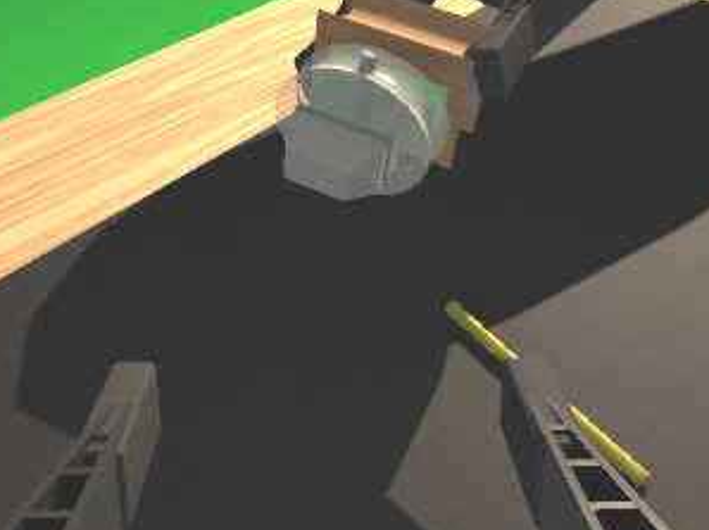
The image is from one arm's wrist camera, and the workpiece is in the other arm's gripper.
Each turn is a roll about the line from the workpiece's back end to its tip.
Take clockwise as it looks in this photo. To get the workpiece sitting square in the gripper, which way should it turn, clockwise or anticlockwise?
Anticlockwise
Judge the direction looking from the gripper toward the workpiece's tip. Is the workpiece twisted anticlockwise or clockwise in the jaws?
Anticlockwise
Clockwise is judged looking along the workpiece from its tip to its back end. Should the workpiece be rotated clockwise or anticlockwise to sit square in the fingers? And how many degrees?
Anticlockwise, 22.9°
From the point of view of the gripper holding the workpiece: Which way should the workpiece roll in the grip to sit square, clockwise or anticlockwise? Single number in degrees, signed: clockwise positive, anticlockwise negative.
22.9
